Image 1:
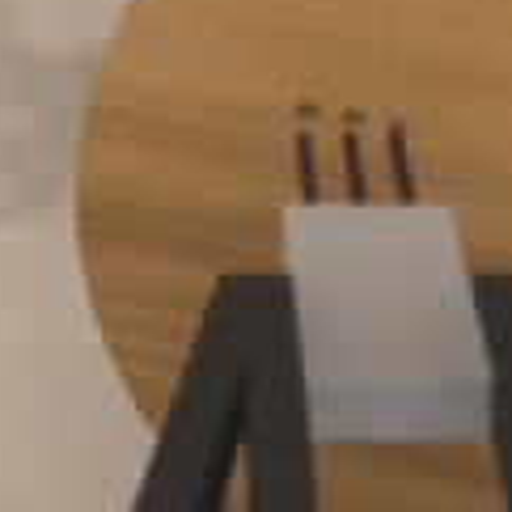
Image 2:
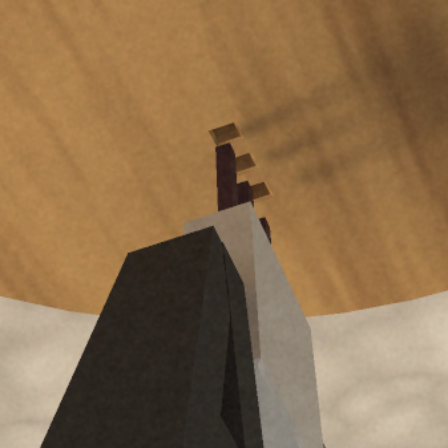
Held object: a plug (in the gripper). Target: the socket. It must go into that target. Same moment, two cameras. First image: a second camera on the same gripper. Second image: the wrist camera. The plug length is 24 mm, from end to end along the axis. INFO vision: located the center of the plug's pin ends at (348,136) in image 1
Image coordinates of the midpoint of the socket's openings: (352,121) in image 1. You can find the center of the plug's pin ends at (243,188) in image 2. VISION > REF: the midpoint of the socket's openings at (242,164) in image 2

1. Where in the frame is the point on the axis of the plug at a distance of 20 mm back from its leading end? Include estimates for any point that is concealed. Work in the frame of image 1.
(387,359)

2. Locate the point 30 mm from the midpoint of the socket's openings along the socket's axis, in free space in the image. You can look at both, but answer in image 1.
(287,474)

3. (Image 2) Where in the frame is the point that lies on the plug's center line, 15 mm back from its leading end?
(252,334)

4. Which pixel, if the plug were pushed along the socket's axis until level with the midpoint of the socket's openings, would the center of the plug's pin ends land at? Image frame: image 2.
(239,166)

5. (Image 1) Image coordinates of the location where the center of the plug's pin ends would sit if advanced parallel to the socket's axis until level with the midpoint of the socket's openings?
(352,118)

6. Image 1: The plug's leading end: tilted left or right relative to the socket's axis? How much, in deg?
Left, 14°

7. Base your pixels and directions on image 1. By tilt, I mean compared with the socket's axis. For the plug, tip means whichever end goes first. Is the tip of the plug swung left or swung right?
It's swung left.

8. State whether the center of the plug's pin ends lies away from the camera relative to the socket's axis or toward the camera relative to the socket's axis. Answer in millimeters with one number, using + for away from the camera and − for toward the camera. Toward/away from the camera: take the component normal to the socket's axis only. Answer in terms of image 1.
-0.2

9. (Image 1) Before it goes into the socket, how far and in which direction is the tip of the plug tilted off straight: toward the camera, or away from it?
3° away from the camera

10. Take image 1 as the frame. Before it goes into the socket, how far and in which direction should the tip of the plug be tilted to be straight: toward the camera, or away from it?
3° toward the camera

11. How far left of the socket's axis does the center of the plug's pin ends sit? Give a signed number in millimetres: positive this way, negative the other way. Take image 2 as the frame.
0.2
